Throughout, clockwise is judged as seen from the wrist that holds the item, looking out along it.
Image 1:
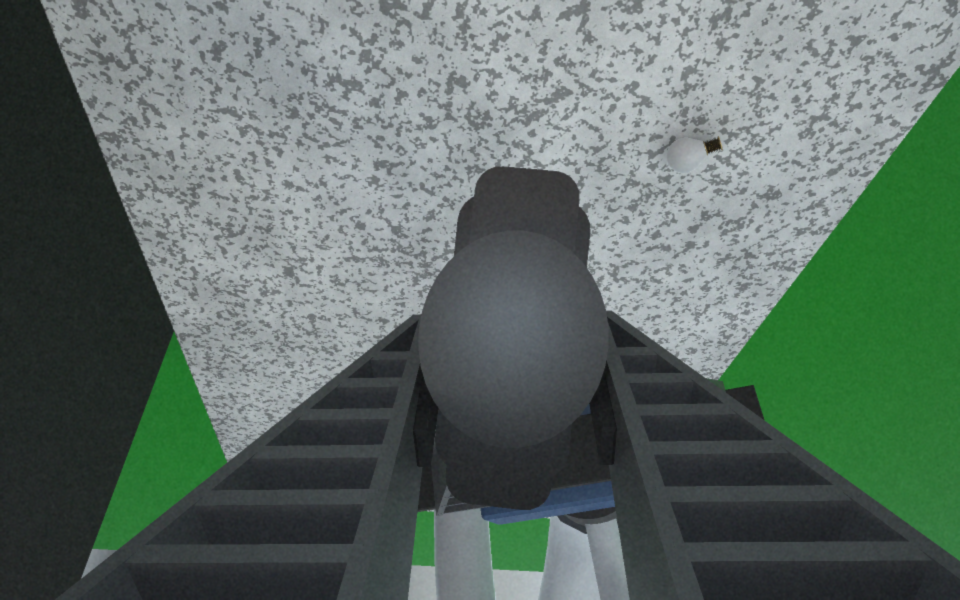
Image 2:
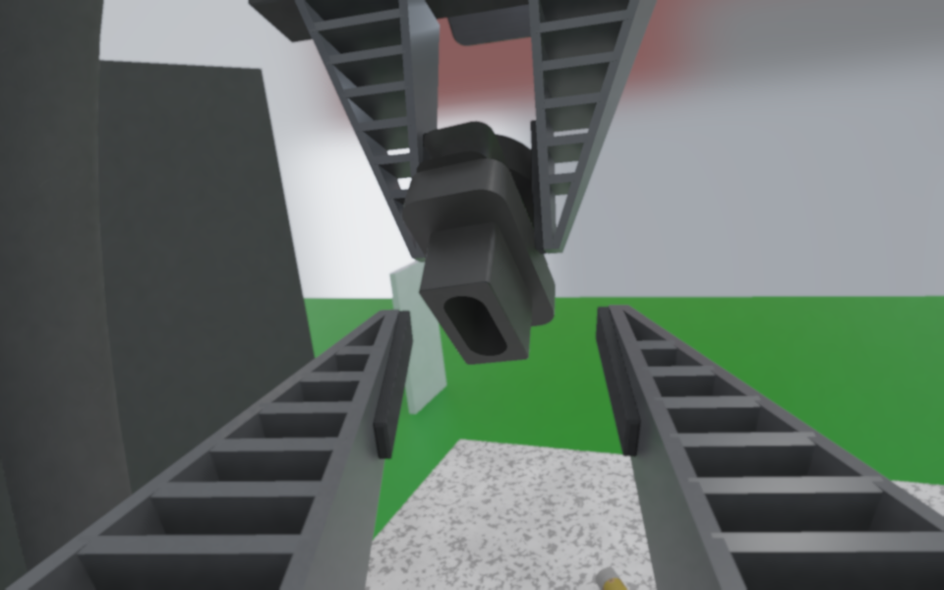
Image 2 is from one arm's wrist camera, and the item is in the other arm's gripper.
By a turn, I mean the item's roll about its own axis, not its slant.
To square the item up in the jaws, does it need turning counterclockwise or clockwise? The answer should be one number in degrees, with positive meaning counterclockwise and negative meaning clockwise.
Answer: 7
